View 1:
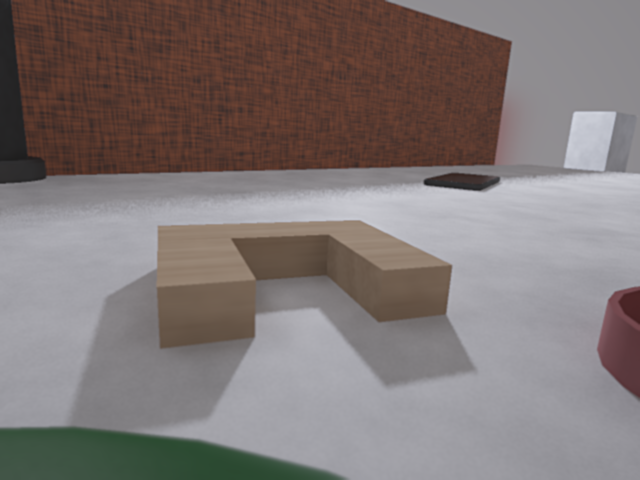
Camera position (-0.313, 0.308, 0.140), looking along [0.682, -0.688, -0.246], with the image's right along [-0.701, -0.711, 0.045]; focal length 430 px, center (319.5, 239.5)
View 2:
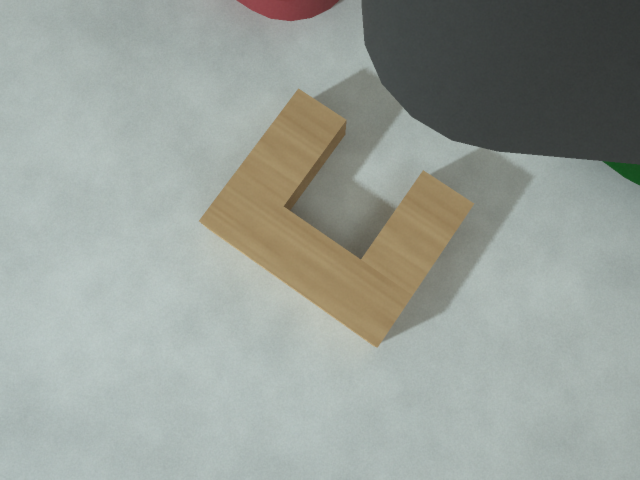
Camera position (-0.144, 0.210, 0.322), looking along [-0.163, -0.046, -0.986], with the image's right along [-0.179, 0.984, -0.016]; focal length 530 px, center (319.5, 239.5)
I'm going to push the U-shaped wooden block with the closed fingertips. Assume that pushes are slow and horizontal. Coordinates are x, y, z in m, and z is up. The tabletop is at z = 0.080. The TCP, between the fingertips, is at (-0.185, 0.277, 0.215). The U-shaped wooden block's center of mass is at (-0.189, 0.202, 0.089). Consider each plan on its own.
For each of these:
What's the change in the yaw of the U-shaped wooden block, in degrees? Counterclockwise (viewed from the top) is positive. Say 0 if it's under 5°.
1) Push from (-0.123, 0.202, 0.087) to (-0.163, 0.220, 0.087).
18
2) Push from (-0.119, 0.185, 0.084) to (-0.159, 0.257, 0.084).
23
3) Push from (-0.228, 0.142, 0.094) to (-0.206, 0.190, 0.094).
-7
